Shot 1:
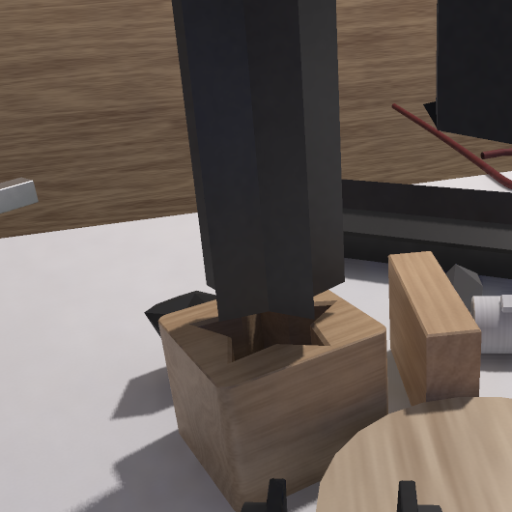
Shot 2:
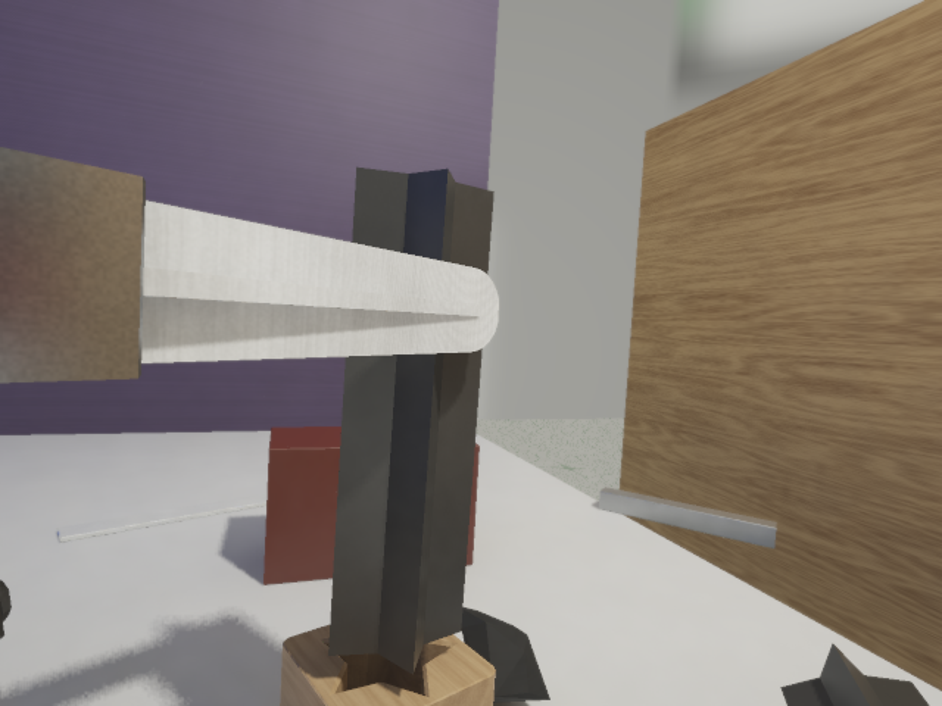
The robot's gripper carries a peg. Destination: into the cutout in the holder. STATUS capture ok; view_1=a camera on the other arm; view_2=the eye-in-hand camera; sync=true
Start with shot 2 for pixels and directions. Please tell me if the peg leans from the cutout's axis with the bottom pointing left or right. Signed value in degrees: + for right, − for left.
-1
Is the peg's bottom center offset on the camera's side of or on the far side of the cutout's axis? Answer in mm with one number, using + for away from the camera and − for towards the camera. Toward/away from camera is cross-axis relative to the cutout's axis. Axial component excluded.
-2.0
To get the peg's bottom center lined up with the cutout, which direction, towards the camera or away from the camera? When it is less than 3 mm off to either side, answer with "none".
none
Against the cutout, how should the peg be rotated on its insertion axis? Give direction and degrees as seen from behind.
Anticlockwise 15°
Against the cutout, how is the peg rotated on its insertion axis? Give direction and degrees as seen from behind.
Clockwise 15°
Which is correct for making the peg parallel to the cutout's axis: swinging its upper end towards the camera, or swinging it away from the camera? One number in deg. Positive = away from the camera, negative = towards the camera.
1
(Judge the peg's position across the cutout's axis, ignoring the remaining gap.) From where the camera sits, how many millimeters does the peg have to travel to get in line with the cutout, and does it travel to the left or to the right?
1.2 mm, to the left
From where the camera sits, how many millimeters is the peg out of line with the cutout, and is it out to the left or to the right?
1.2 mm, to the right
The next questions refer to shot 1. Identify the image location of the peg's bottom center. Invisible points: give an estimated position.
[273, 292]
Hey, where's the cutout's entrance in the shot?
[268, 322]
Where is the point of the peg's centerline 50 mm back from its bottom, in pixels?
[258, 109]
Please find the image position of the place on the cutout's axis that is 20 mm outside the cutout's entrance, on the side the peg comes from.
[261, 257]
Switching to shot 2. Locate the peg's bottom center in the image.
[392, 630]
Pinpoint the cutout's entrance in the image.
[386, 654]
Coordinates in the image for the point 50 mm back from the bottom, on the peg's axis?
[402, 467]
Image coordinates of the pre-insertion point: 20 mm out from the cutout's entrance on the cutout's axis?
[390, 590]
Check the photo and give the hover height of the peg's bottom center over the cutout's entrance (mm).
8.6 mm
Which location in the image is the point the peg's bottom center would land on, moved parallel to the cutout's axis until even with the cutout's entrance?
[390, 658]
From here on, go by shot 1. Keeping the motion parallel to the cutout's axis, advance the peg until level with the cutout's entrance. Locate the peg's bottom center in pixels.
[276, 320]
